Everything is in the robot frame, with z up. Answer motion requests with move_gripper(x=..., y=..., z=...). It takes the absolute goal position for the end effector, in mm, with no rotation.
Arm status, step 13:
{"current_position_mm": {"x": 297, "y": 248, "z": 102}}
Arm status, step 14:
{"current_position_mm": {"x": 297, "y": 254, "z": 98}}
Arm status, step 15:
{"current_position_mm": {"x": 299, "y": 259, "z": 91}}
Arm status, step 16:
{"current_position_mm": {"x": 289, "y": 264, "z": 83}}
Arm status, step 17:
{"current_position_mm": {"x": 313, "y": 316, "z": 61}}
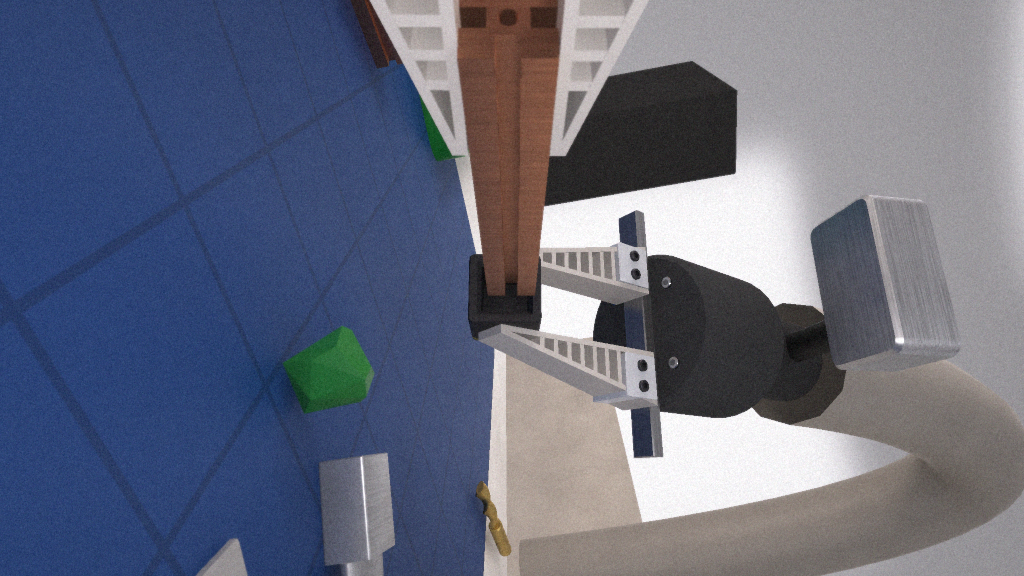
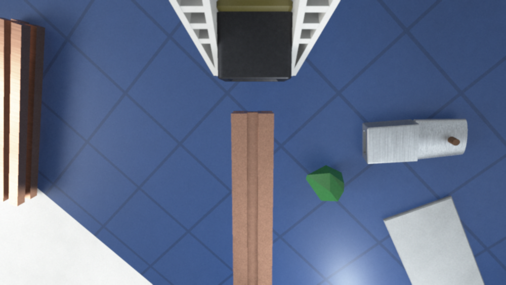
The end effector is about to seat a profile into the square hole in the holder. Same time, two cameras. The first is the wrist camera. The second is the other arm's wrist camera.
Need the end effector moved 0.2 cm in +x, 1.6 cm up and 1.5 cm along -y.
move_gripper(x=315, y=301, z=77)
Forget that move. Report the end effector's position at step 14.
{"x": 297, "y": 254, "z": 98}
